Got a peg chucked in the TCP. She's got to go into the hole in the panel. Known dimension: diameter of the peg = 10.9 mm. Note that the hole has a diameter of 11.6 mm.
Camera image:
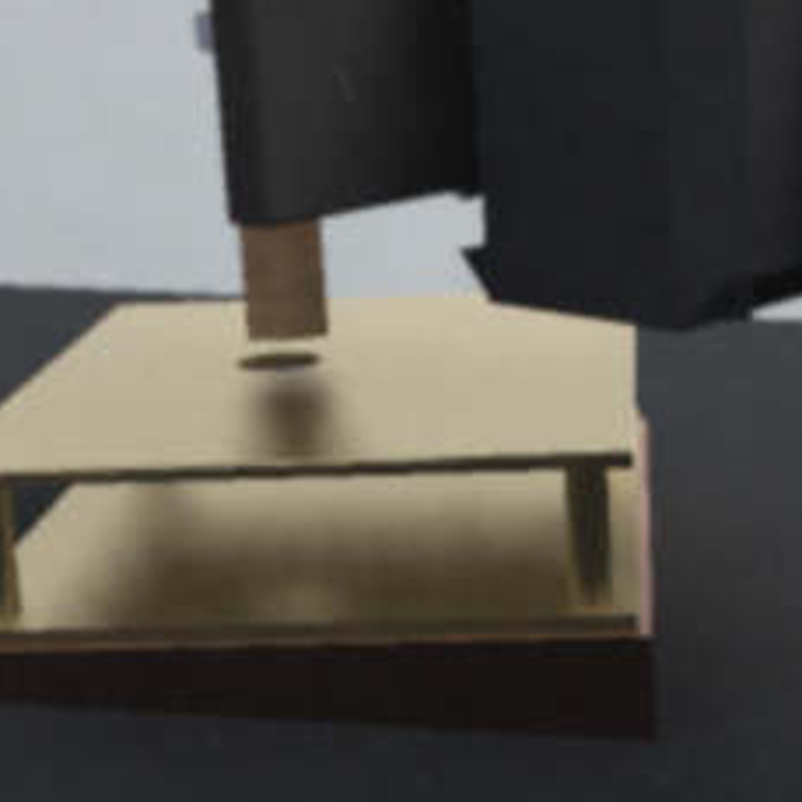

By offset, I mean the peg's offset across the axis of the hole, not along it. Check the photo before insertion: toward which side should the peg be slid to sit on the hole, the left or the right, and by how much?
The left, 1.5 mm

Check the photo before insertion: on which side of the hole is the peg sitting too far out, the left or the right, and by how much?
The right, 1.5 mm

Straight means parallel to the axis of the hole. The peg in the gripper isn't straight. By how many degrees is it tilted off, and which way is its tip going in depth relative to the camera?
8°, tip toward the camera

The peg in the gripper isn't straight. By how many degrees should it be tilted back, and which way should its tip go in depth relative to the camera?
8°, tip away from the camera

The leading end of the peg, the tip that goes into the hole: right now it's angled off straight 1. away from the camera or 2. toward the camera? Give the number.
2
